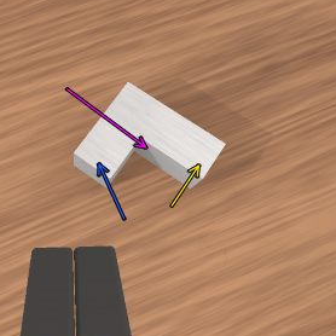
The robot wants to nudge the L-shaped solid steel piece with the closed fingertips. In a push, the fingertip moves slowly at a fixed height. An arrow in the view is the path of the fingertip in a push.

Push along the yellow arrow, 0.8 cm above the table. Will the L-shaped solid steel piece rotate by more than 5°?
Yes
